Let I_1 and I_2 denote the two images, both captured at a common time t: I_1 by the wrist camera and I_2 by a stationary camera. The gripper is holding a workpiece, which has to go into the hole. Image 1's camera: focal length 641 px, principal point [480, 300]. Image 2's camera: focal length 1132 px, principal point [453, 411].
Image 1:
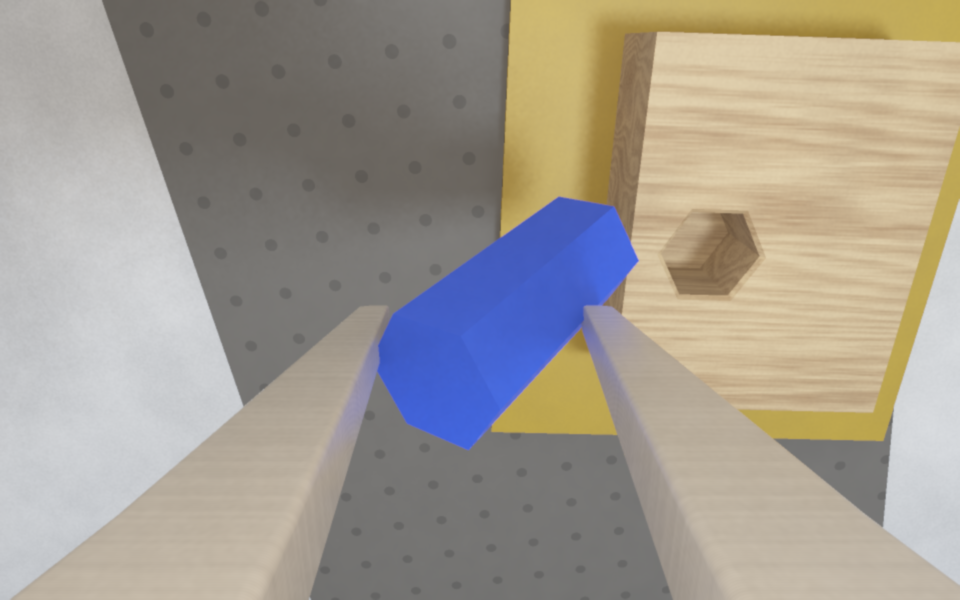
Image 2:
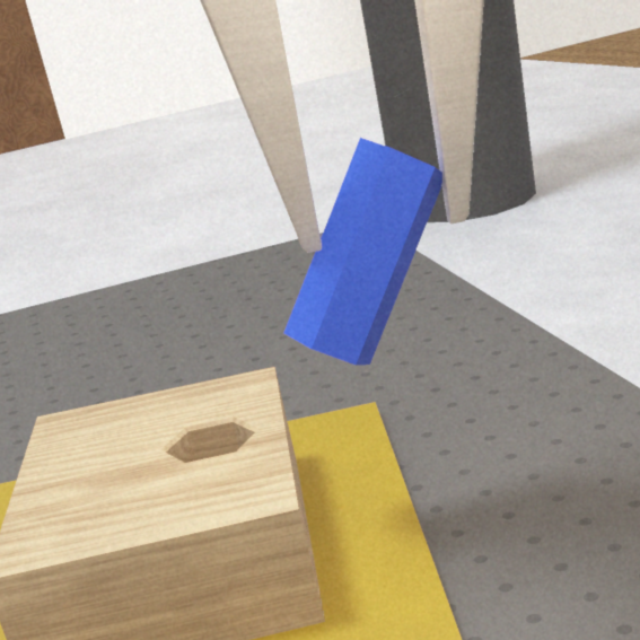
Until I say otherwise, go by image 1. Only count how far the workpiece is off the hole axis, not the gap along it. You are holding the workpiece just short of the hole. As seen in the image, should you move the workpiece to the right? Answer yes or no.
Yes

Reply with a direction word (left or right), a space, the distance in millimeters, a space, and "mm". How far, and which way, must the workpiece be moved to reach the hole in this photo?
right 34 mm

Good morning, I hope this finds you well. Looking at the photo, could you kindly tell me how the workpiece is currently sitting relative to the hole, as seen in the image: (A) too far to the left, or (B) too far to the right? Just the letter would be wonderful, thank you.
A

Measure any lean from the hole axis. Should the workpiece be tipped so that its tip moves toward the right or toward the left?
Its tip should move toward the left.

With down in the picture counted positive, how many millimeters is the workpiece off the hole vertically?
-9 mm

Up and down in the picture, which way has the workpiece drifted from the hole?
Up

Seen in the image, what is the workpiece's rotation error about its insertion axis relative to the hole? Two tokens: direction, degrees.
anticlockwise 2

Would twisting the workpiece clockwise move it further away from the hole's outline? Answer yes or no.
No

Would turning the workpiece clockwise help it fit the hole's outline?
Yes.

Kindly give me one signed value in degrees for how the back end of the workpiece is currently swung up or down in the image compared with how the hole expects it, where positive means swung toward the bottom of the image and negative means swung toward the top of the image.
+8°

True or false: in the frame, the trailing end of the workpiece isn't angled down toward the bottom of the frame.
False
